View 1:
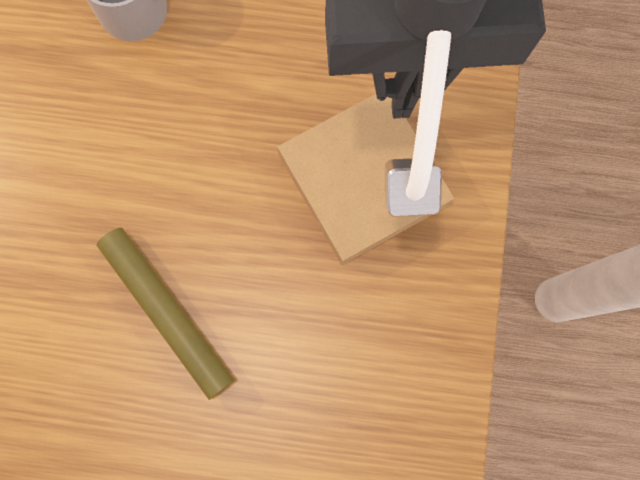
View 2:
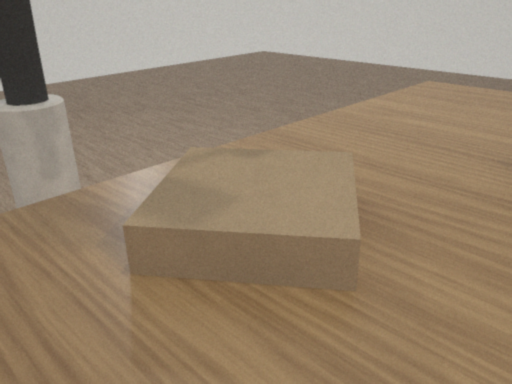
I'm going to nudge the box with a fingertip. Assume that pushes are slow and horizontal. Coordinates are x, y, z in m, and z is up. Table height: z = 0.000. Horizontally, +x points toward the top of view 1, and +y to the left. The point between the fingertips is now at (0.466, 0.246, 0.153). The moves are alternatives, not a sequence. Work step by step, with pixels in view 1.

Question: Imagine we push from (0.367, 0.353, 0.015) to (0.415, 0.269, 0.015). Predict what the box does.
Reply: Center of mass: (364, 176)
Path: (285, 245) to (364, 201)
Looking along the push, its line passes 0.023 m right of the center of mass.
Pushing on the right turns it counterclockwise.
Answer: It slides, and turns counterclockwise by about 15° (seen from above).

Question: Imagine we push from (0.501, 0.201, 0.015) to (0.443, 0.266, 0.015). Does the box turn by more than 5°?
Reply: Center of mass: (364, 176)
Path: (426, 123) to (366, 175)
The line of the push goes through the center of mass.
That leaves almost no lever to turn it.
Answer: No.

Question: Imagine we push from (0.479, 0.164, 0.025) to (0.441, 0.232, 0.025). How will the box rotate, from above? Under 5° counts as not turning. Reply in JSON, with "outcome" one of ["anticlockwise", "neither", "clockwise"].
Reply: Center of mass: (364, 176)
Path: (462, 140) to (400, 175)
Looking along the push, its line passes 0.019 m left of the center of mass.
Pushing on the left turns it clockwise.
Answer: {"outcome": "clockwise"}

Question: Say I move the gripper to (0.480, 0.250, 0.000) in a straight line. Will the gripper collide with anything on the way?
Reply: Path of the gripper's tip: (400, 109) to (379, 146)
Height above the table: 0.153 m to 0.000 m
After 0.121 m, a finger hits the box at (376, 133).
Answer: Yes.

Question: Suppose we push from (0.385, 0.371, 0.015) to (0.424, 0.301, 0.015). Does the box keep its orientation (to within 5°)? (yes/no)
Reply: Center of mass: (364, 176)
Path: (267, 228) to (333, 192)
Looking along the push, its line passes 0.001 m left of the center of mass.
That leaves almost no lever to turn it.
Answer: yes
